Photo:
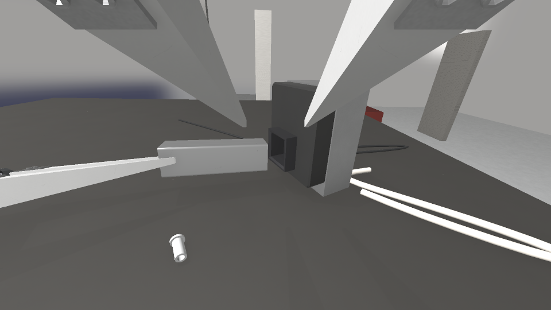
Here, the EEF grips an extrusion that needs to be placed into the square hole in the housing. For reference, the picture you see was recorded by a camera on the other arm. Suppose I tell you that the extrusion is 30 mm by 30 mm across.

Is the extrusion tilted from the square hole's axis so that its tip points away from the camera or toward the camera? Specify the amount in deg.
toward, 13 deg
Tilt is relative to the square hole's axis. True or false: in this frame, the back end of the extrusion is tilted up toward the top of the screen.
True
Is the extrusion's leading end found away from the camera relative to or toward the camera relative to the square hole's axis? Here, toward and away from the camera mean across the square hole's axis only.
away
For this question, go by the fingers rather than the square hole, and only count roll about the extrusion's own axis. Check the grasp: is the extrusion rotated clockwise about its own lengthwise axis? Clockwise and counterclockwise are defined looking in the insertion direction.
yes
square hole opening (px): (276, 149)
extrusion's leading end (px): (264, 153)
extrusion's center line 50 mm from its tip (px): (218, 155)
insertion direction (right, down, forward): [0.87, -0.19, 0.46]
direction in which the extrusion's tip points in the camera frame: [0.97, -0.05, 0.25]
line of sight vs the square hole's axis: 62 deg
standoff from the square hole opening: 10 mm
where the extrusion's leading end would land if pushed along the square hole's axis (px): (272, 152)
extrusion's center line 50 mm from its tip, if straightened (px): (220, 163)
